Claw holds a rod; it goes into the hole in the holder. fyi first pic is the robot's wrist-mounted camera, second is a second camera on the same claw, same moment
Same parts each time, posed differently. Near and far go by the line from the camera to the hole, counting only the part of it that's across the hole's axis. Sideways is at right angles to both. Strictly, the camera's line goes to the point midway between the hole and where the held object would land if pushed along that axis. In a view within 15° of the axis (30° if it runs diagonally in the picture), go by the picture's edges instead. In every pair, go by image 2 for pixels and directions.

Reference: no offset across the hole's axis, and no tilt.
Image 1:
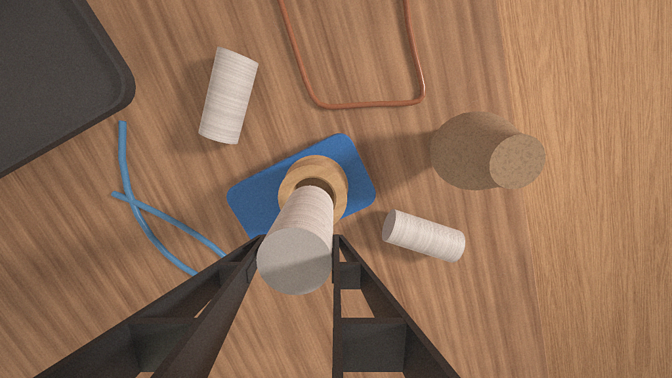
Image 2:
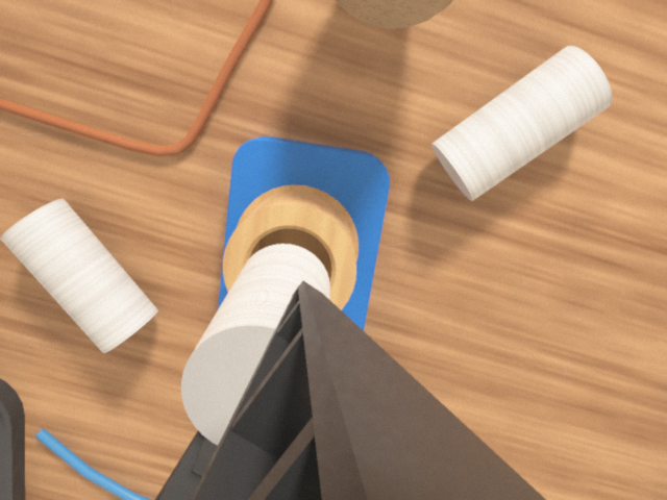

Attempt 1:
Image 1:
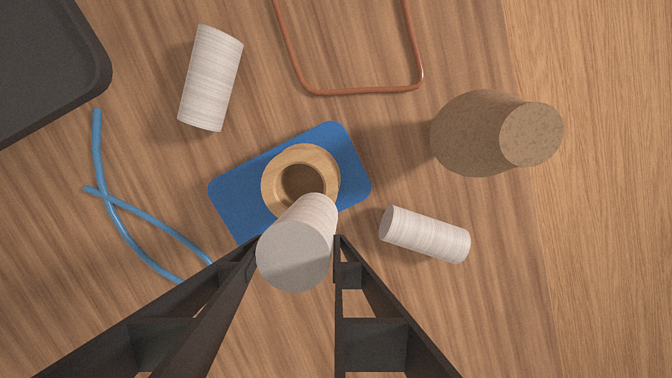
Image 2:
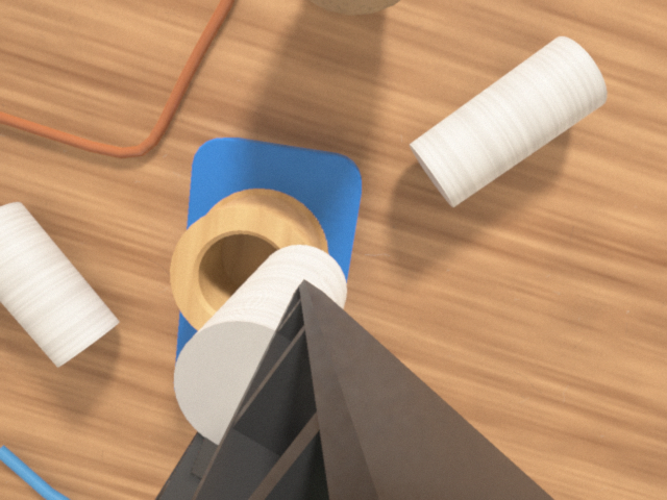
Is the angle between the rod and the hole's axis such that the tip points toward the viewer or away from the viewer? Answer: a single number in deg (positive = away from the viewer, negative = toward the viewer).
-3
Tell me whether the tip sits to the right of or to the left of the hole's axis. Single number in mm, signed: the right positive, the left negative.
+16.5
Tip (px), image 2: (301, 289)
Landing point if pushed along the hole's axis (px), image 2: (302, 287)

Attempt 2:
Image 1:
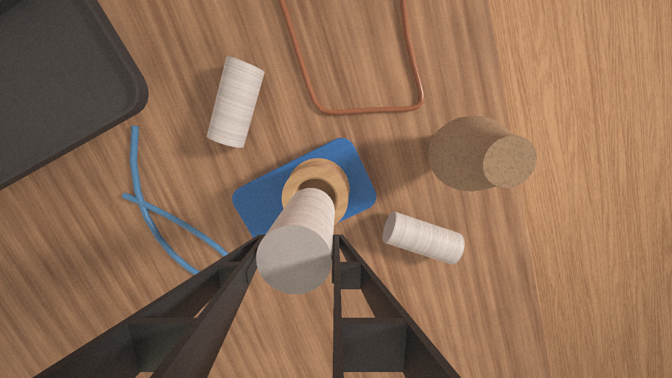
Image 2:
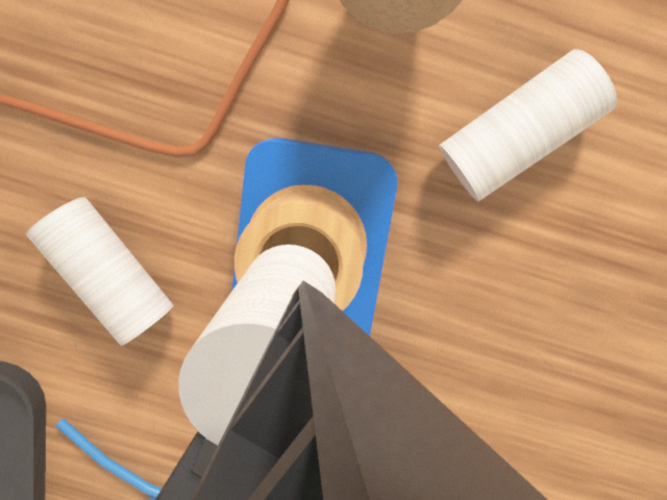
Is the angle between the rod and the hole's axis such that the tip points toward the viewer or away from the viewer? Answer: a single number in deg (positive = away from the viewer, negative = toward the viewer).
0
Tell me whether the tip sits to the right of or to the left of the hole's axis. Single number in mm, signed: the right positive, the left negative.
+0.1
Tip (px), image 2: (290, 289)
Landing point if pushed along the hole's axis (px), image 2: (298, 266)

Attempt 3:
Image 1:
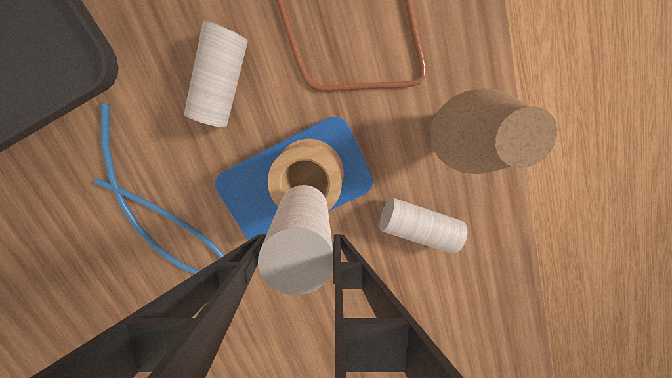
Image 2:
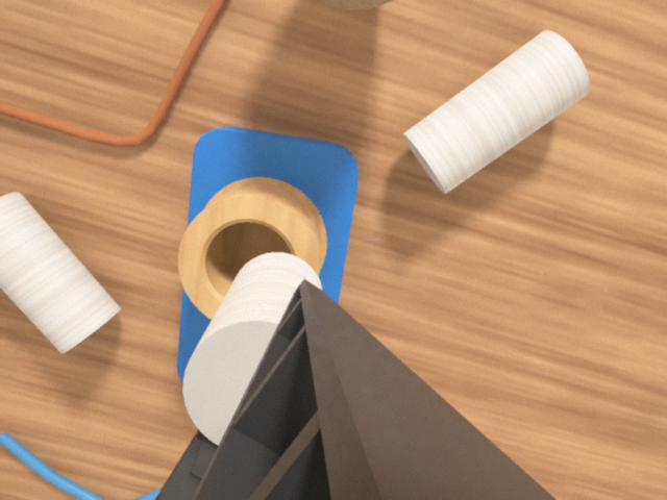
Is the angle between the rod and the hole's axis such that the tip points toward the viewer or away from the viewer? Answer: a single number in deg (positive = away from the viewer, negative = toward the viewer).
+4
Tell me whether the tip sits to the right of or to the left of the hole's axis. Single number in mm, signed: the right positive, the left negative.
+11.6
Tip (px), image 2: (277, 296)
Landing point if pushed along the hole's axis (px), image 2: (280, 286)

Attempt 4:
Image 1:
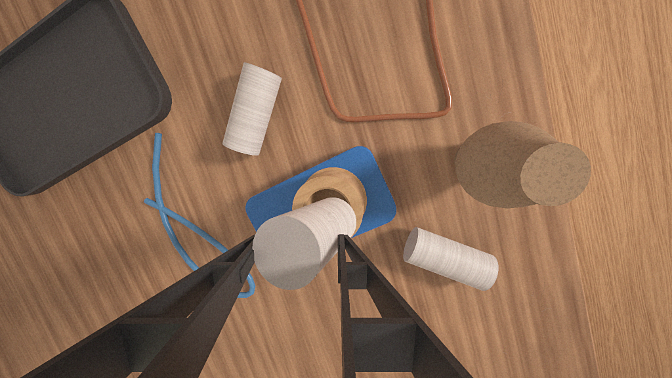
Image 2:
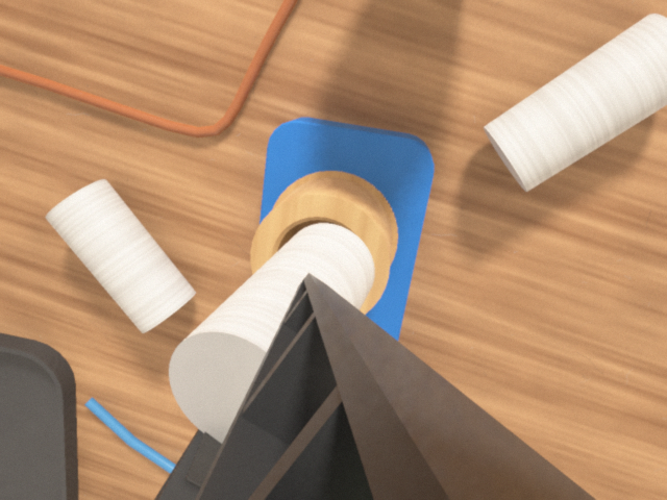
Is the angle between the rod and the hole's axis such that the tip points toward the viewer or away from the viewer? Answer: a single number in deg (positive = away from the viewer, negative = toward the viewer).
-8
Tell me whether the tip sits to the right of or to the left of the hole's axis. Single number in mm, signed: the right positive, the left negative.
+3.2
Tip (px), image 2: (329, 267)
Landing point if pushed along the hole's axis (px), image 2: (334, 254)

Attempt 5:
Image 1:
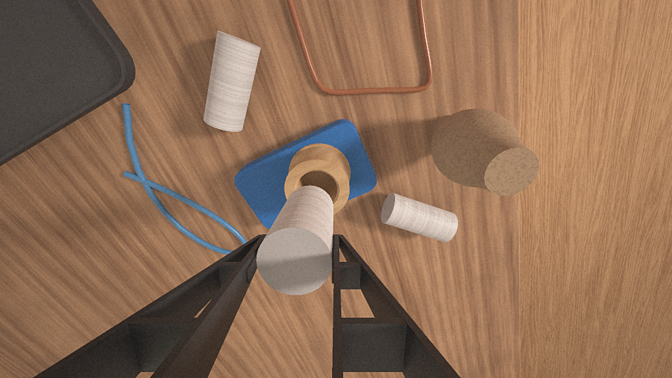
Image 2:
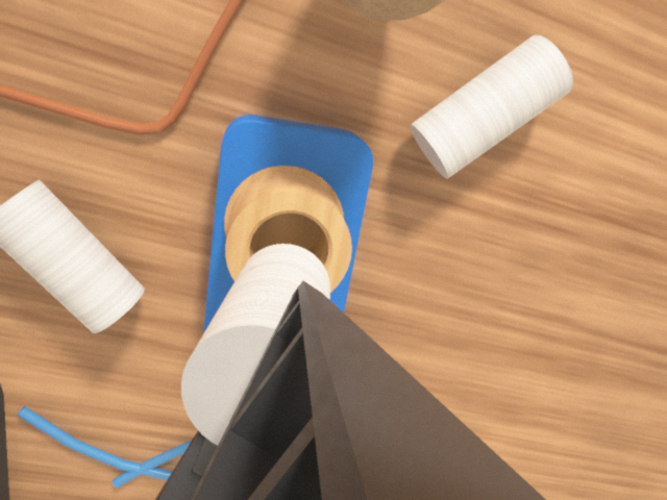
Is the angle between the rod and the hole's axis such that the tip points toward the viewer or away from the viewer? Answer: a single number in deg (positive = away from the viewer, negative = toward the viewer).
+7
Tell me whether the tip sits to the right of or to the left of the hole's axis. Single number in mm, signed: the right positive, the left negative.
-3.3
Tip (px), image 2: (284, 288)
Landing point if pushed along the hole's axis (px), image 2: (280, 252)
